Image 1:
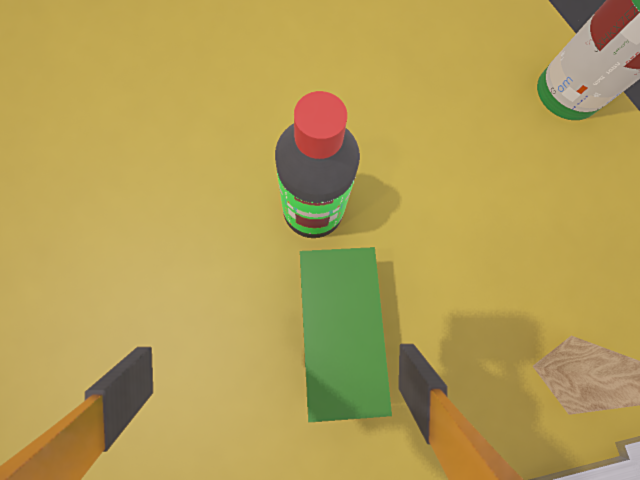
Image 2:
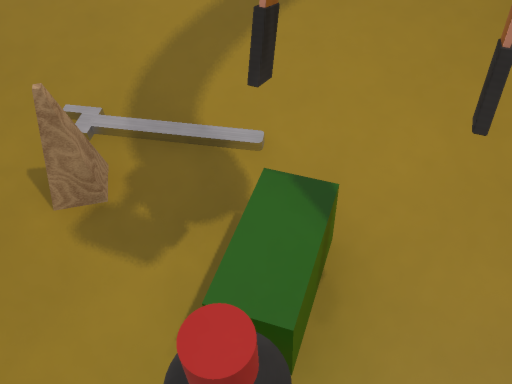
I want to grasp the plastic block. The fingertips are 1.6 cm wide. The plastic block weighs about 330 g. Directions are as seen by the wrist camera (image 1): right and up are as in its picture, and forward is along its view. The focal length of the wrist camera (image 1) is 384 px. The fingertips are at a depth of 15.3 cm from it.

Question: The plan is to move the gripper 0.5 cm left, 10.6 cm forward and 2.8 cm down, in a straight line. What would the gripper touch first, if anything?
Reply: The plastic block

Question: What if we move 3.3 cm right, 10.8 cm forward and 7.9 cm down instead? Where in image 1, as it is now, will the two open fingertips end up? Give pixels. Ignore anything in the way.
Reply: (272, 433) and (415, 430)

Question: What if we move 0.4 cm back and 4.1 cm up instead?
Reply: (148, 266) and (401, 266)

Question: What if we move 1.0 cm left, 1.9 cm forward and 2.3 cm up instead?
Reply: (149, 303) and (368, 301)

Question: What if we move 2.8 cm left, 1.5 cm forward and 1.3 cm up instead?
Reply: (104, 327) and (329, 325)

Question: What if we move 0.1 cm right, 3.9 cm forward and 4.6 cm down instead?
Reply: (188, 437) and (384, 433)

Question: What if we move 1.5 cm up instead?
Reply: (153, 331) and (398, 329)

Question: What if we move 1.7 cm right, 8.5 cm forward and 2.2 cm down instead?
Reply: (240, 358) and (397, 356)

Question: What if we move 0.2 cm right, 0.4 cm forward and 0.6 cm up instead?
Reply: (162, 351) and (401, 348)
